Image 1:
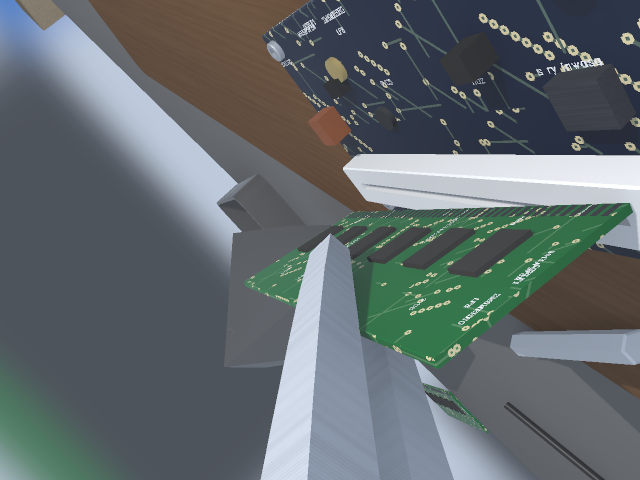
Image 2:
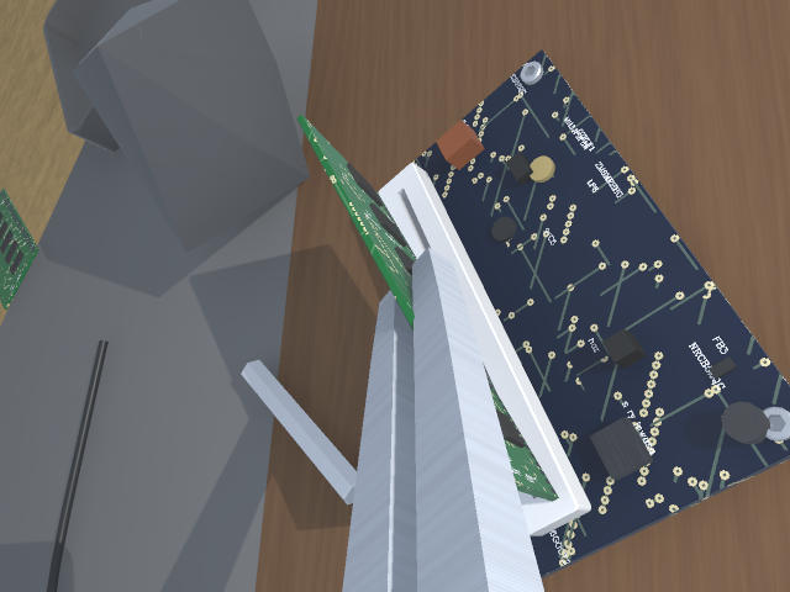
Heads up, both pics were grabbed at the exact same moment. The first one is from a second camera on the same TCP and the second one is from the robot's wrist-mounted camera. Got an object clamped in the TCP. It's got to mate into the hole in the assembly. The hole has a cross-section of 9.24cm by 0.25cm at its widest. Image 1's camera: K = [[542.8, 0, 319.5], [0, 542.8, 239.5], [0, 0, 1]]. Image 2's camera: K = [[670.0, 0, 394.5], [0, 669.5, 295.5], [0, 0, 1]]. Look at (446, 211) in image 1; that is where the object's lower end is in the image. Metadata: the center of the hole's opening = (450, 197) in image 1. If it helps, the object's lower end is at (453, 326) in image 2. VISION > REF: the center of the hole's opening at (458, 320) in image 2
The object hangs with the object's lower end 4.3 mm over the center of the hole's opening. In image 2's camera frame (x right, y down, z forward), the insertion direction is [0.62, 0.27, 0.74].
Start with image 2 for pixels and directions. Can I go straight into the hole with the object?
No. Swing the object's back end 8 degrees toward the bottom of the picture and 11 degrees away from the viewer, pivoting on its leading end. Twist it 5 degrees clockwise, as seen from its back end. Move the object 1.9 mm toward the top of the picture and 2.4 mm away from the viewer. Then slide it straight in.
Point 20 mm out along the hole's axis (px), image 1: (391, 256)
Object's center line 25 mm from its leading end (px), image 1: (360, 270)
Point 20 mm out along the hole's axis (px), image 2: (410, 299)
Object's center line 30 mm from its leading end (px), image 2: (402, 283)
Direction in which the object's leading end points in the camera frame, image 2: [0.42, 0.33, 0.85]
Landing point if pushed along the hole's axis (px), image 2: (463, 330)
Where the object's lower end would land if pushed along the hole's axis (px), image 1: (458, 198)
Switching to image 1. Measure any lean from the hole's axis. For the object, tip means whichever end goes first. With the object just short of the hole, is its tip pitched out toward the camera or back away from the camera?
Back away from the camera
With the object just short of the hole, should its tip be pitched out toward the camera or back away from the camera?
Out toward the camera
